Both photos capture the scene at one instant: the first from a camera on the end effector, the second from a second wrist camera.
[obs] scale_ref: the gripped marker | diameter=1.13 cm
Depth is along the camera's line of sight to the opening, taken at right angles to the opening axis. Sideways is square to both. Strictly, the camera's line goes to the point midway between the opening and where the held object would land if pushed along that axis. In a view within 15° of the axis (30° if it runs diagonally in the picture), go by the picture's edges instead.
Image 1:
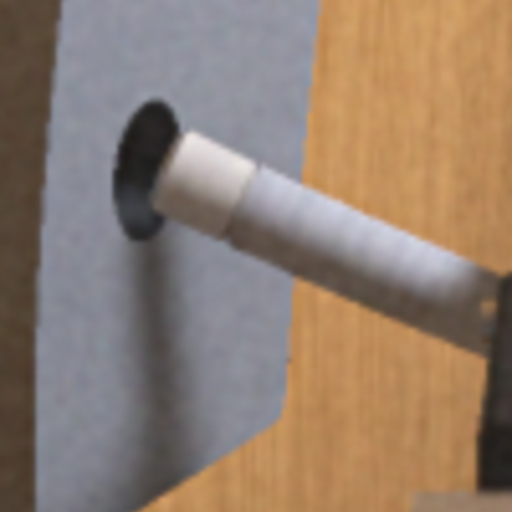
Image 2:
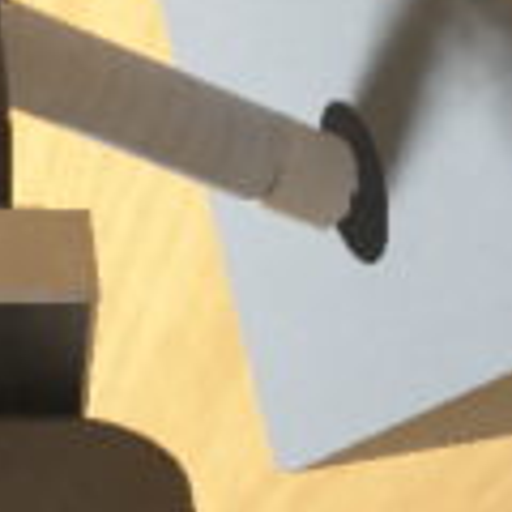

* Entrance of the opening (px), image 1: (149, 170)
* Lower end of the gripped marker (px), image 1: (164, 167)
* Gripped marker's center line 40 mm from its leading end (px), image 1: (441, 294)
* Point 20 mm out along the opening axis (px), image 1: (288, 192)
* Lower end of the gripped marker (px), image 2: (332, 186)
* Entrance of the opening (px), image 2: (351, 180)
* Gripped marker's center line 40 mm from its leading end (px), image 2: (50, 69)
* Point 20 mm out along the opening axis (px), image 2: (196, 200)
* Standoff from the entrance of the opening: 0.0023 m
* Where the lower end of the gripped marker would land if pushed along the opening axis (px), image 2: (350, 184)
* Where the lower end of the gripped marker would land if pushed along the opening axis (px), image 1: (148, 164)
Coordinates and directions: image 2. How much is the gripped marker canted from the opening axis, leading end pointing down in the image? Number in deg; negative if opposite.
+23.9
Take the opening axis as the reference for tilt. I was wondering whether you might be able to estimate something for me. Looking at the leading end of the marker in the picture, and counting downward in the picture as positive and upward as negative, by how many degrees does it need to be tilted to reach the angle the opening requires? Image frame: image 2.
-23.9°
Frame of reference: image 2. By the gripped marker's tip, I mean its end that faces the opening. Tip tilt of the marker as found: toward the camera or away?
As found, the tip is tilted 15.4° away from the camera.
